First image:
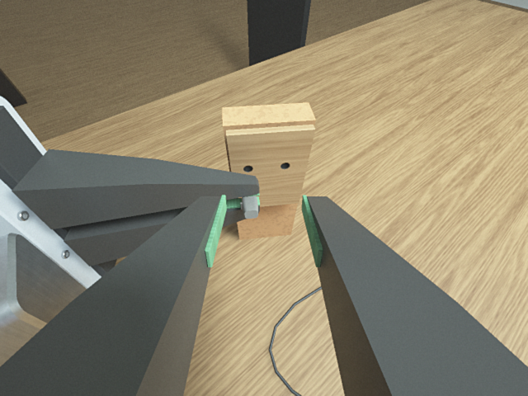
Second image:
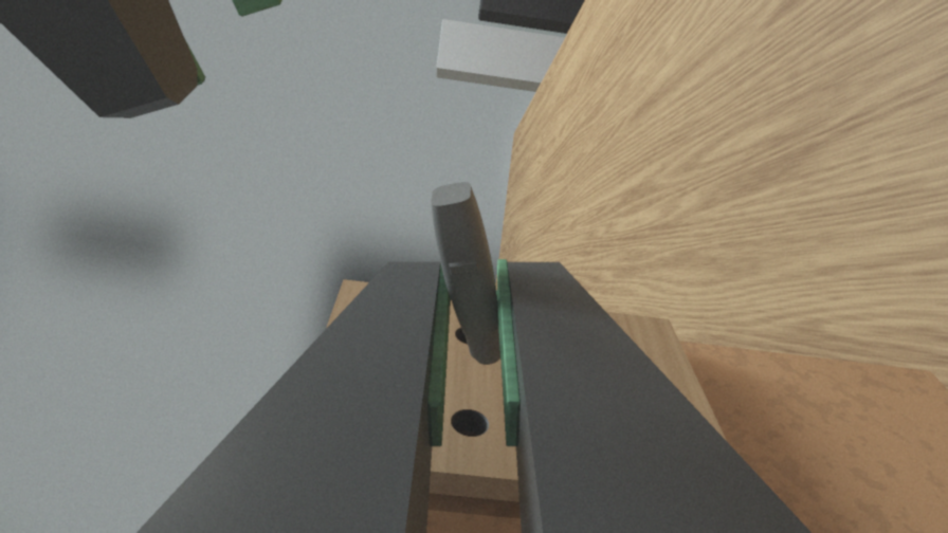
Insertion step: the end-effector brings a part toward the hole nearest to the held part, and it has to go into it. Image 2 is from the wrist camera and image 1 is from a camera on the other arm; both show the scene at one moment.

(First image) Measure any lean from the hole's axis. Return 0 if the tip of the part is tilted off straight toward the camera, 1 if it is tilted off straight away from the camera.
1

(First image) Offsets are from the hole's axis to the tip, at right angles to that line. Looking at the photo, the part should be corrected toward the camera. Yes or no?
Yes

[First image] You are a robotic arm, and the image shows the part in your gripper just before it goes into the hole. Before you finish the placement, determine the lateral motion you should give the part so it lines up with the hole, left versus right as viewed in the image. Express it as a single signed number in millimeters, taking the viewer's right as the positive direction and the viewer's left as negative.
+1.7 mm

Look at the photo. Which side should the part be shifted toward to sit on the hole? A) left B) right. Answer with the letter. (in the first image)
B
